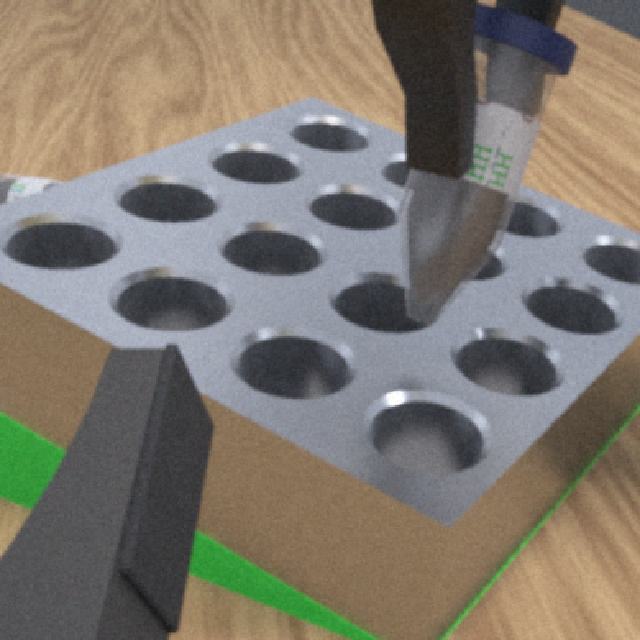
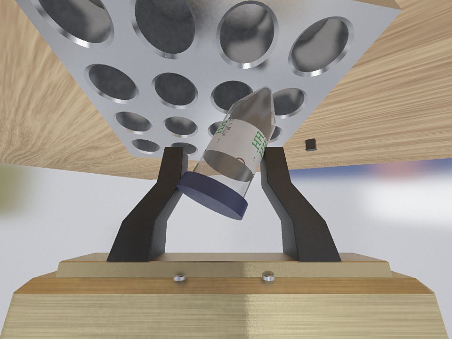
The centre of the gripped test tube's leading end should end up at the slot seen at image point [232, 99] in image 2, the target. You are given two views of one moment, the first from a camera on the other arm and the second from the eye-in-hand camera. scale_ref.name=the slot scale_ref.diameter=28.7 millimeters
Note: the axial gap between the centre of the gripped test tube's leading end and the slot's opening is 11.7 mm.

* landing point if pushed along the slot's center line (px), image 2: (265, 77)
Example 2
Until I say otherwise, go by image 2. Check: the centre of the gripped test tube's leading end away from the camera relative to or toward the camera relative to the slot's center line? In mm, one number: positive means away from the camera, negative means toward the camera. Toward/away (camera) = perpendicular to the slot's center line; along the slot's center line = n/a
-15
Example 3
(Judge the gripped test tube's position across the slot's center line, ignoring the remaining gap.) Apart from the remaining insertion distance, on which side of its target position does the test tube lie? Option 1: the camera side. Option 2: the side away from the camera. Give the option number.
1
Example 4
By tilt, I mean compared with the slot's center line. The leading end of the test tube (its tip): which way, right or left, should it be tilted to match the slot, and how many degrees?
Left, 25.1°
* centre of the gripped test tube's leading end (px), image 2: (266, 90)
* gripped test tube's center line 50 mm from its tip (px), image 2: (233, 155)
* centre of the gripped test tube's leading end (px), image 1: (419, 320)
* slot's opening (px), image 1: (385, 301)
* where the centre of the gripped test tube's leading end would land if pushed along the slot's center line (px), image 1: (413, 356)
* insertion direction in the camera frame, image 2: [0.00, -0.92, 0.40]
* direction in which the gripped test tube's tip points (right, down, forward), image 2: [0.43, -0.83, 0.36]
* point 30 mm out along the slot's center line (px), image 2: (233, 132)
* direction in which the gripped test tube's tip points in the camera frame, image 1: [-0.32, 0.93, 0.20]
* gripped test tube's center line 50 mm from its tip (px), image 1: (479, 134)
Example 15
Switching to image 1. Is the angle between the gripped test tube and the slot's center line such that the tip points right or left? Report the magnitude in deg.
left, 8.9°
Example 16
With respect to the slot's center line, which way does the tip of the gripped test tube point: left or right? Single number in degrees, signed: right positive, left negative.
-8.9
